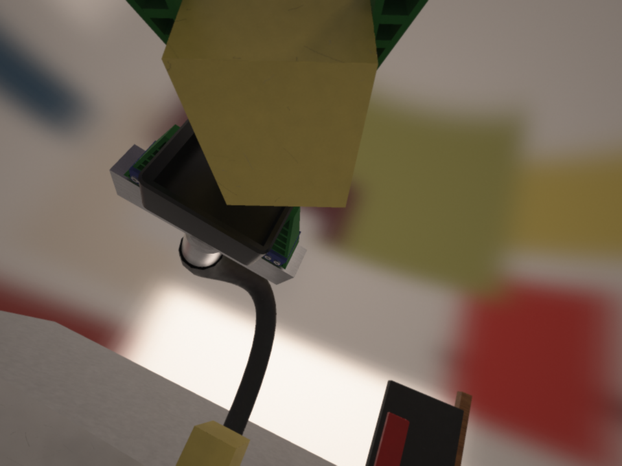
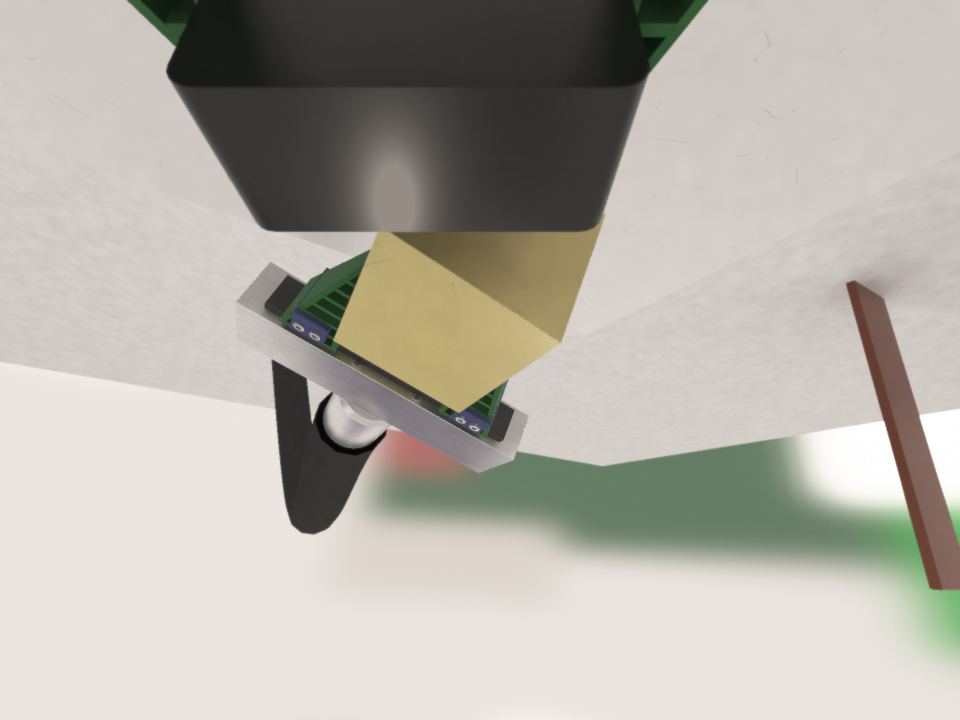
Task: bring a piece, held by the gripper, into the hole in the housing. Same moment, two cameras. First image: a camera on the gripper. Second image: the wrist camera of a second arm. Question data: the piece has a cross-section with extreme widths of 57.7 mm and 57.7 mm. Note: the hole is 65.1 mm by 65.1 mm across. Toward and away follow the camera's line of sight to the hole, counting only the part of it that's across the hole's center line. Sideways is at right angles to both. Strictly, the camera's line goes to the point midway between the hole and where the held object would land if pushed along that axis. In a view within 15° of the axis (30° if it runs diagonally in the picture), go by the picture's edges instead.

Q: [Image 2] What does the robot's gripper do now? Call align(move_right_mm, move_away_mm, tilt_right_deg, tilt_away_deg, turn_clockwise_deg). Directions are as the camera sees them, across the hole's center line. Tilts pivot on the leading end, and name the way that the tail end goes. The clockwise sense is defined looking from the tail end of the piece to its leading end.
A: align(-18.7, 7.0, 25, -3, 22)
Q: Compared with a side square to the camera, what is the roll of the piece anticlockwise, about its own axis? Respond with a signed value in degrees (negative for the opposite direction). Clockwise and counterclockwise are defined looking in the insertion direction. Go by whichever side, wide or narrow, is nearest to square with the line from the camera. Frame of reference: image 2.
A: -7.7
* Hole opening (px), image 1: (240,171)
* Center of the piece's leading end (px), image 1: (289,159)
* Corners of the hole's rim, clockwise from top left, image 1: (219,102), (309,164), (263,246), (153,180)
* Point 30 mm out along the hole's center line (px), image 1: (254,143)
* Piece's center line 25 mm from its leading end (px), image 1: (286,123)
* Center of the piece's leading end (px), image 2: (509,219)
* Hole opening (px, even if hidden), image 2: (441,125)
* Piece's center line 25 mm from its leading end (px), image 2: (475,263)
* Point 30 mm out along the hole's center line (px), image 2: (448,211)
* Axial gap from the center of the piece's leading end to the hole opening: 26 mm
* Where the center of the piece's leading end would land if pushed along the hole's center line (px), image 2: (515,144)
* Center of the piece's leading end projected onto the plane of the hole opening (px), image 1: (273,180)
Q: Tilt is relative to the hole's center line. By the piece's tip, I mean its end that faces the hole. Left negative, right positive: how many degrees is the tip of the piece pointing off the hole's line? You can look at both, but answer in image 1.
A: 24.9°
